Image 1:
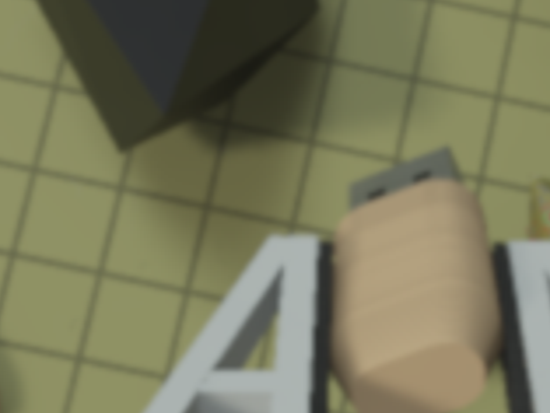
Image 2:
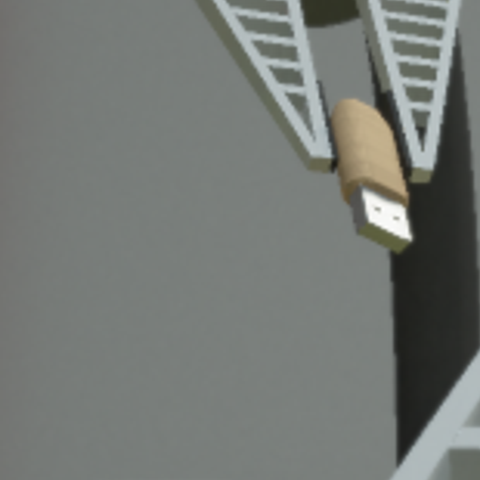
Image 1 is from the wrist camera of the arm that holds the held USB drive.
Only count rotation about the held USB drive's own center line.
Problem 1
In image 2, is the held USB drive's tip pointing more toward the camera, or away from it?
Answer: toward
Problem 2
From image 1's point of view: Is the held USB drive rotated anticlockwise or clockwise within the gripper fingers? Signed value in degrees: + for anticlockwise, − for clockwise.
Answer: 25
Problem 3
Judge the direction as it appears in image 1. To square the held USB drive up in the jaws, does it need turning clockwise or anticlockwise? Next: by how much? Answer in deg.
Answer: clockwise, 25°
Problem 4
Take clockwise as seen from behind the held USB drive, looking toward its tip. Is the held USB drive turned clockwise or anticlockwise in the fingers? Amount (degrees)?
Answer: anticlockwise, 25°
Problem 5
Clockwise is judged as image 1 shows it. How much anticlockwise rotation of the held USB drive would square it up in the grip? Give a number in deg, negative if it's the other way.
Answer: -25
